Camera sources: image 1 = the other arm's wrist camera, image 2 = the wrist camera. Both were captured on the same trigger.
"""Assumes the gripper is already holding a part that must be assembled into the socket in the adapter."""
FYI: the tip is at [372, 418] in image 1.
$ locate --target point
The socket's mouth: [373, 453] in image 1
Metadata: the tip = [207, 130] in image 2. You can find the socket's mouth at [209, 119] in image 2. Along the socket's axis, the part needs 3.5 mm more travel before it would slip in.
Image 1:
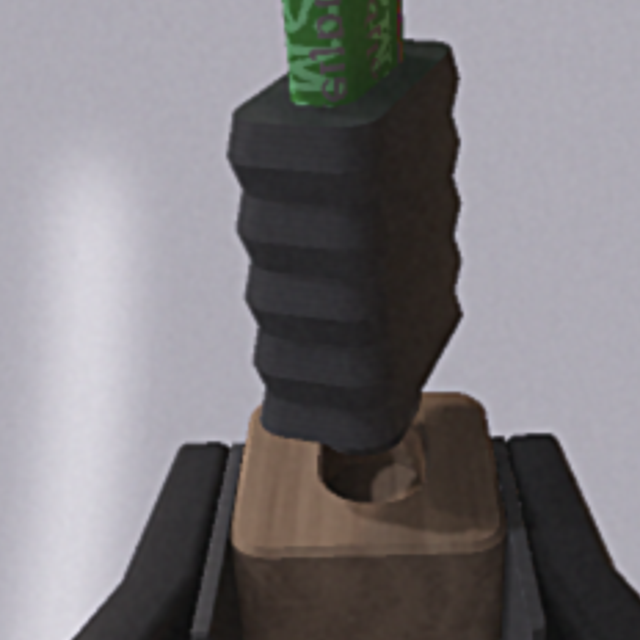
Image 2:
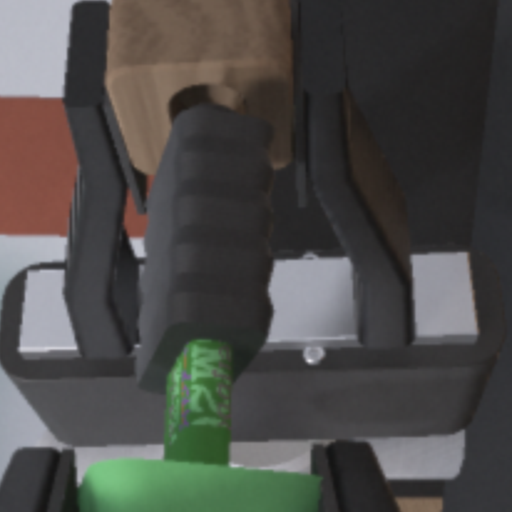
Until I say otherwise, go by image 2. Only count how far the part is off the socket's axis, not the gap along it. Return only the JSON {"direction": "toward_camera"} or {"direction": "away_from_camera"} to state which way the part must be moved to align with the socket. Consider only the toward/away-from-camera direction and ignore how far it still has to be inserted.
{"direction": "away_from_camera"}
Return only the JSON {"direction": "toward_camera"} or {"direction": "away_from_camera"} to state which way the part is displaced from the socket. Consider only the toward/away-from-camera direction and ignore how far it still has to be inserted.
{"direction": "toward_camera"}
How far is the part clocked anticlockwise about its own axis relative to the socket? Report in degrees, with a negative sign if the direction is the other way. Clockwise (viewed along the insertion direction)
-20
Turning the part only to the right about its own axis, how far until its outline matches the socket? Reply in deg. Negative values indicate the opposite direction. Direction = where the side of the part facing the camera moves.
-20
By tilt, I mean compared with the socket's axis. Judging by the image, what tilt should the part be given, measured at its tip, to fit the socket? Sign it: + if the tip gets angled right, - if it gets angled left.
-2°
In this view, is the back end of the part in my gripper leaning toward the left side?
Yes
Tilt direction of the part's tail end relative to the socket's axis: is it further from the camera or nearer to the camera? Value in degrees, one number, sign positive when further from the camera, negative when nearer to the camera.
0
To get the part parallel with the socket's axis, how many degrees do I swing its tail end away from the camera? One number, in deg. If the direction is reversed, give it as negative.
0
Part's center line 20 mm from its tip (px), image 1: [362, 262]
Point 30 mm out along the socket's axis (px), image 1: [366, 212]
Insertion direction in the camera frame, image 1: [0.02, 0.88, 0.48]
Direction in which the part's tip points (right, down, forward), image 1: [0.05, 0.87, 0.48]
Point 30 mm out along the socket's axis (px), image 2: [208, 284]
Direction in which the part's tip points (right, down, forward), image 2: [0.02, -0.92, 0.39]
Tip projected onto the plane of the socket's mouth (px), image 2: [207, 112]
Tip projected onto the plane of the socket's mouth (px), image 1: [373, 443]
